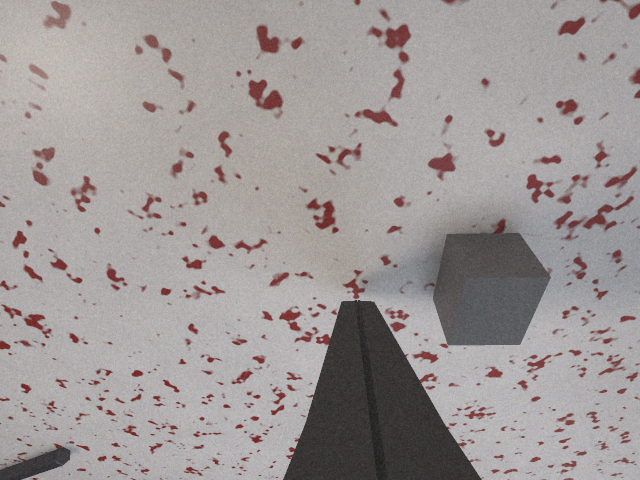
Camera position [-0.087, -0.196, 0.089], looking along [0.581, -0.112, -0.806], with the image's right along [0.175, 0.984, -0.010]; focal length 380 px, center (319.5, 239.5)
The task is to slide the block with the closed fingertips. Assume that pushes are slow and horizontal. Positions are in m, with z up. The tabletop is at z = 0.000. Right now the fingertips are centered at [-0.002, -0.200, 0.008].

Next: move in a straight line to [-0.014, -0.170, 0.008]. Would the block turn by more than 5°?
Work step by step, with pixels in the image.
The push goes from [356, 307] to [458, 262].
In the image, it goes mostly right.
The center of mass is at [483, 289]. Projected to the push's height, it's at [481, 285].
The push's line passes above the center of mass.
Pushing right, above the center of mass, turns it clockwise.
Answer: Yes

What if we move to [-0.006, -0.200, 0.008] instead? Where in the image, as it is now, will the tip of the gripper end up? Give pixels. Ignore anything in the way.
[354, 296]
